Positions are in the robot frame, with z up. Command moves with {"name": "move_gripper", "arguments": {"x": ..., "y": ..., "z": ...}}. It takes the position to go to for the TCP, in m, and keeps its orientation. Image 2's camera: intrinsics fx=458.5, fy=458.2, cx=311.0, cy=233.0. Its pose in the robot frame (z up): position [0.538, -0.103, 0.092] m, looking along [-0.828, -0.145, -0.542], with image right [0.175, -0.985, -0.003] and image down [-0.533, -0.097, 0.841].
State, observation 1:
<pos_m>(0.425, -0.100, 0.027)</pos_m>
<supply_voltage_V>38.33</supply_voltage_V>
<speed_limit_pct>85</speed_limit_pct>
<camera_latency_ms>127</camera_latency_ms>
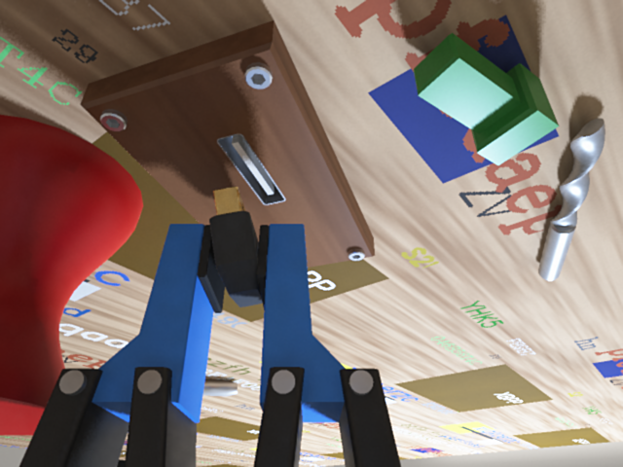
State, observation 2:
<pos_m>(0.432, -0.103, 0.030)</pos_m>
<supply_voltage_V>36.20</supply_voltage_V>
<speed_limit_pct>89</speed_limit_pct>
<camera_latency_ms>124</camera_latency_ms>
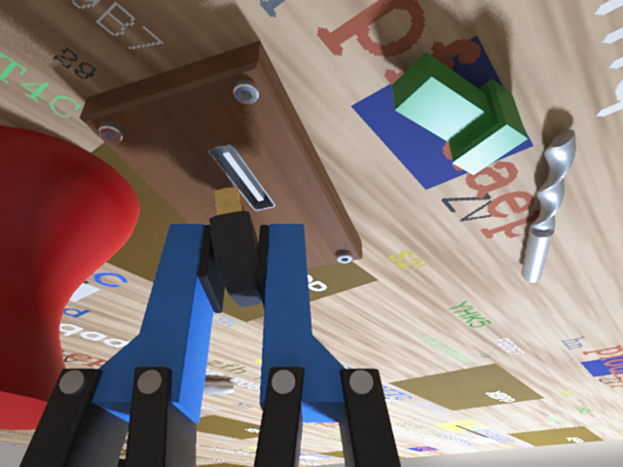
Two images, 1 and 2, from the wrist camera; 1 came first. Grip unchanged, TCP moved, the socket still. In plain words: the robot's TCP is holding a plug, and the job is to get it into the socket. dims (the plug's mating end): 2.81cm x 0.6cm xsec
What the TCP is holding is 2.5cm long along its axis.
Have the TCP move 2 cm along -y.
{"name": "move_gripper", "arguments": {"x": 0.432, "y": -0.123, "z": 0.030}}
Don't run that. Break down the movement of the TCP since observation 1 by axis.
(0.007, -0.003, 0.003)
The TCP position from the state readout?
(0.432, -0.103, 0.030)
